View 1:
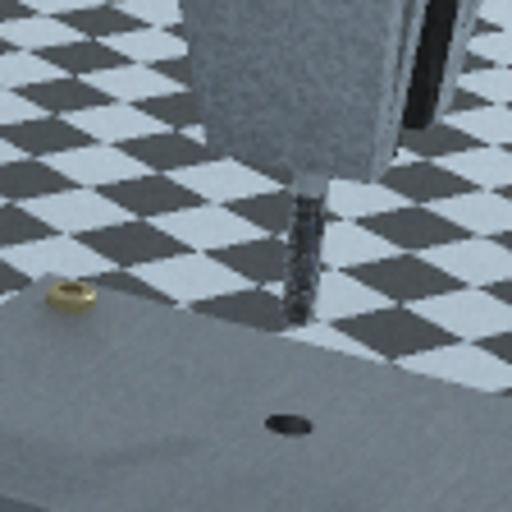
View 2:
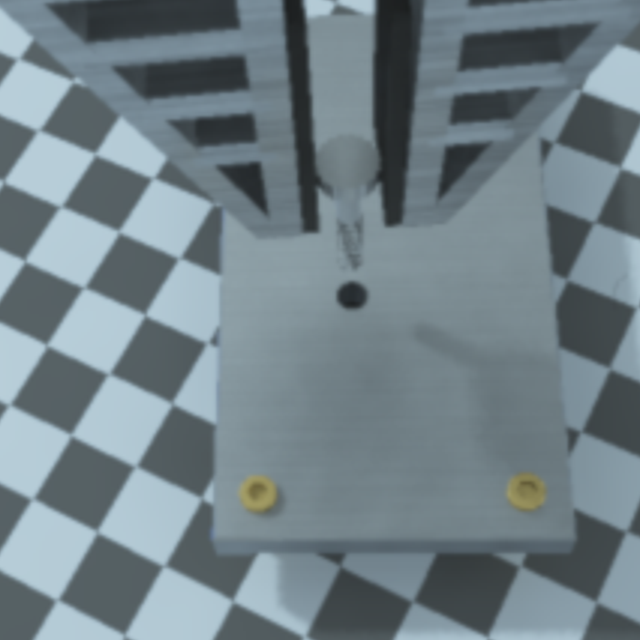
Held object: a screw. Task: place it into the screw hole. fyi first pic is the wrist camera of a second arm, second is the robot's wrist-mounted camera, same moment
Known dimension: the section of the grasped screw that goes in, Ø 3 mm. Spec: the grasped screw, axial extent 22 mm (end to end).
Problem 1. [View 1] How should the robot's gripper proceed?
It's lined up and straight, so push it straight in.
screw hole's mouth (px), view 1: (289, 424)
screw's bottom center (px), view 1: (297, 320)
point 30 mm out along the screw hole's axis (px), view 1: (319, 91)
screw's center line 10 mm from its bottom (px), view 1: (308, 209)
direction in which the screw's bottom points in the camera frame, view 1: [-0.03, 0.95, 0.32]
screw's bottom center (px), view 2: (350, 262)
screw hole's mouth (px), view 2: (352, 295)
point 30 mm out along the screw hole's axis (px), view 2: (349, 171)
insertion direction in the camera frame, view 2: [0.08, 0.44, 0.90]
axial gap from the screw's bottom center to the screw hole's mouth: 9.5 mm
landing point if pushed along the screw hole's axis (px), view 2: (351, 297)
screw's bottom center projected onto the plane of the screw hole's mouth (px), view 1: (287, 423)
